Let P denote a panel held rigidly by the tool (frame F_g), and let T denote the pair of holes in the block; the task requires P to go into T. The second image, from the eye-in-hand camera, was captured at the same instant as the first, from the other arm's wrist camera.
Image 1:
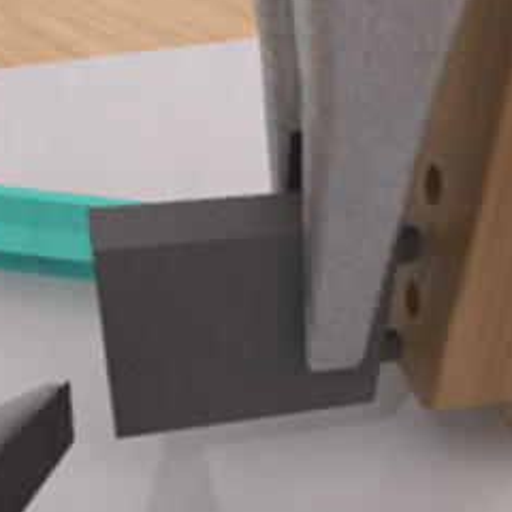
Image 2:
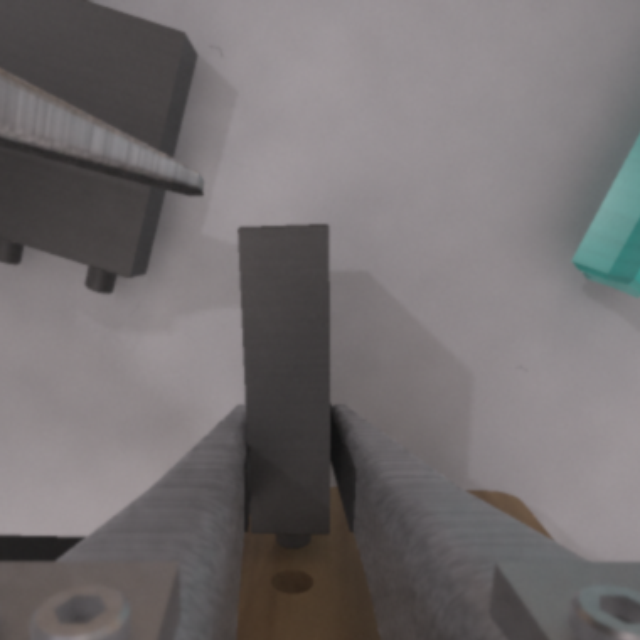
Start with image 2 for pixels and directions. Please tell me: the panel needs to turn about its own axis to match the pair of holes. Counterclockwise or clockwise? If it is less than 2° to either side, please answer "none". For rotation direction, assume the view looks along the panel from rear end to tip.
none
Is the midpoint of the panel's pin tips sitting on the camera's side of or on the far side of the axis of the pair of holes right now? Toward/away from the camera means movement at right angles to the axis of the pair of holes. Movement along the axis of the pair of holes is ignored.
Far side
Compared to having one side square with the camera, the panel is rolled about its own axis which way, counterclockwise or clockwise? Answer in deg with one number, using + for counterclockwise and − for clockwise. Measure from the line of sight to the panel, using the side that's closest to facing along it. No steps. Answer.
-2.8
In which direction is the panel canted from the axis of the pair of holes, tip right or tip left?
Right
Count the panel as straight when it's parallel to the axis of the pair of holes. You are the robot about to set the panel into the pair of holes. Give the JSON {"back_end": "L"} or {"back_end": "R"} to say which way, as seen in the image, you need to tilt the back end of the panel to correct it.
{"back_end": "R"}
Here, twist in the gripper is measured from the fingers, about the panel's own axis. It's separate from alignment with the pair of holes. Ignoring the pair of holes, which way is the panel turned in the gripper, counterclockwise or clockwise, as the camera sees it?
It's turned clockwise in the gripper.
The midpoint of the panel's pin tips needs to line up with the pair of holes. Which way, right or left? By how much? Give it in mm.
0.3 mm left
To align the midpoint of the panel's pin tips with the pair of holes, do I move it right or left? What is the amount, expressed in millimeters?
0.3 mm left
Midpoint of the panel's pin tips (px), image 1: [405, 296]
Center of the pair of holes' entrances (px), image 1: [422, 245]
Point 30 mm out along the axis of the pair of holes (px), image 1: [274, 256]
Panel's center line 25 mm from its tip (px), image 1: [289, 309]
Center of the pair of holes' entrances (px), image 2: [294, 546]
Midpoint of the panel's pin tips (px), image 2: [295, 513]
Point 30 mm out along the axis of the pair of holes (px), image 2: [295, 408]
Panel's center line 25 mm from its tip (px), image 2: [293, 408]
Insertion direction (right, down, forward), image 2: [0.00, 0.96, 0.28]
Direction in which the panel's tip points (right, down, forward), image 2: [0.03, 0.96, 0.27]
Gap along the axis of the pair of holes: 1.6 mm
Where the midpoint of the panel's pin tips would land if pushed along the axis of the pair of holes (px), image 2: [295, 520]
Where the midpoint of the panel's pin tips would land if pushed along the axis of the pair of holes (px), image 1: [412, 295]
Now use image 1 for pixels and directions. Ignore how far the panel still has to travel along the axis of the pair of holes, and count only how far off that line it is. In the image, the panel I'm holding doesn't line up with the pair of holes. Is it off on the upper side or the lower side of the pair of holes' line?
lower
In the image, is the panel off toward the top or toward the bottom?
Bottom
